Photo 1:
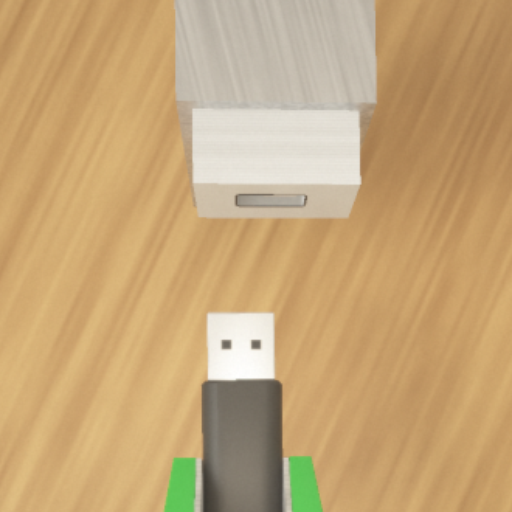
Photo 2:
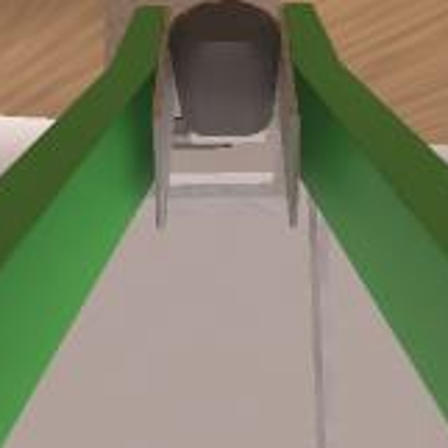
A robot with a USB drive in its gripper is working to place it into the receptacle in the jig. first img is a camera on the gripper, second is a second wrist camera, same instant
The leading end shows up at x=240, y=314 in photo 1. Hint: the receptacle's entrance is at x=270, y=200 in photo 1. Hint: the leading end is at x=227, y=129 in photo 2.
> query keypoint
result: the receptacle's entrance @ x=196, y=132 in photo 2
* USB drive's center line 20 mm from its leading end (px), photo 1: x=242, y=425
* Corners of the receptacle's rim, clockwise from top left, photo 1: x=237, y=195, x=305, y=195, x=303, y=205, x=237, y=205
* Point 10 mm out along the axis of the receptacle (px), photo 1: x=271, y=253
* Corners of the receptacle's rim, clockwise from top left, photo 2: x=161, y=119, x=229, y=118, x=230, y=145, x=162, y=146
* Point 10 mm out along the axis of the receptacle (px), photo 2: x=194, y=122
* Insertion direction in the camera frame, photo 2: [0.02, 0.27, 0.96]
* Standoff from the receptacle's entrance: 22 mm
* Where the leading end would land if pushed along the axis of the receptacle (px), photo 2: x=228, y=152
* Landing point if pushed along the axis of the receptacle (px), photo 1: x=239, y=192
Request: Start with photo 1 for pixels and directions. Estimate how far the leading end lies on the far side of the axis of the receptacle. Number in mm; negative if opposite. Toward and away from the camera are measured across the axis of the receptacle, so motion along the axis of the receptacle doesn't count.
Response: -4
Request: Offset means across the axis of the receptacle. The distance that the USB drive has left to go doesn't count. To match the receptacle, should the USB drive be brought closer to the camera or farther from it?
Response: Farther
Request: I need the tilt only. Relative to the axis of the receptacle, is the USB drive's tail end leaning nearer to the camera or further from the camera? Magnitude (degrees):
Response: 4° further
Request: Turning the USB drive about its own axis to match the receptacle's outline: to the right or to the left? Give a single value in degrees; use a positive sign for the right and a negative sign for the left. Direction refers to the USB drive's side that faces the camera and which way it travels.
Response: 0
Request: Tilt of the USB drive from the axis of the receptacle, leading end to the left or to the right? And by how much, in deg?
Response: 0°
